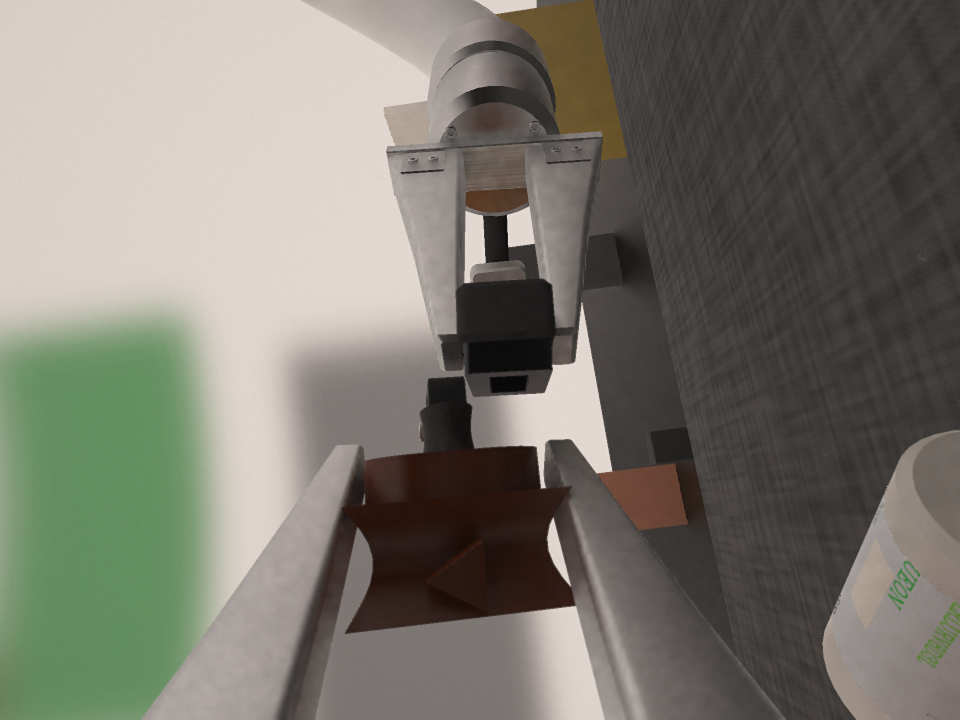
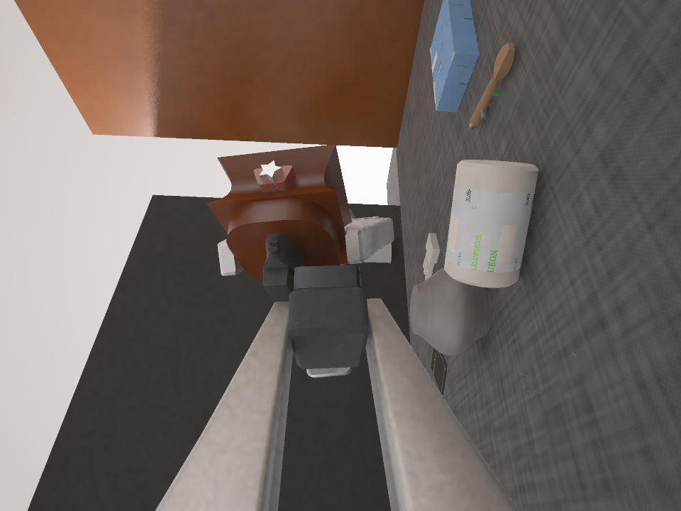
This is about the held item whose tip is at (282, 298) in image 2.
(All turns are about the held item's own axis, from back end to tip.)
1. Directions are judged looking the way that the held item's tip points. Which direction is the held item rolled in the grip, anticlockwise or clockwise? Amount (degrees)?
4° clockwise

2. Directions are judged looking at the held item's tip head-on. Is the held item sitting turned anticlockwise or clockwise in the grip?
Anticlockwise

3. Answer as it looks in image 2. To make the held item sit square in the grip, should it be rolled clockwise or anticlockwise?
Clockwise
